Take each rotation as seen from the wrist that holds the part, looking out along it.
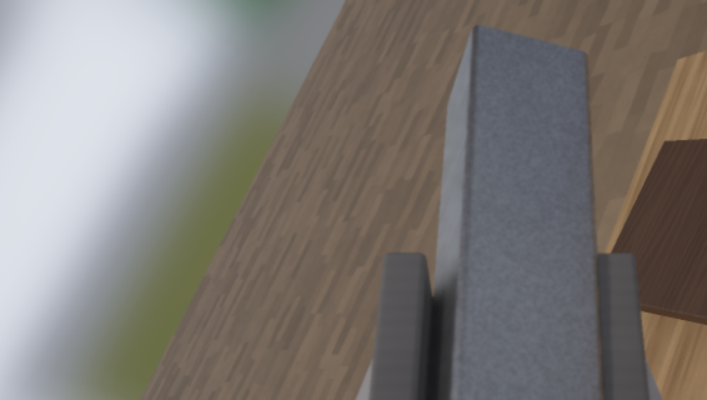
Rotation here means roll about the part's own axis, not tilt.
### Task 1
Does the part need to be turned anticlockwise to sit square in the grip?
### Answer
Yes

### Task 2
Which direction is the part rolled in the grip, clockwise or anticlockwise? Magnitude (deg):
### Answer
17° clockwise
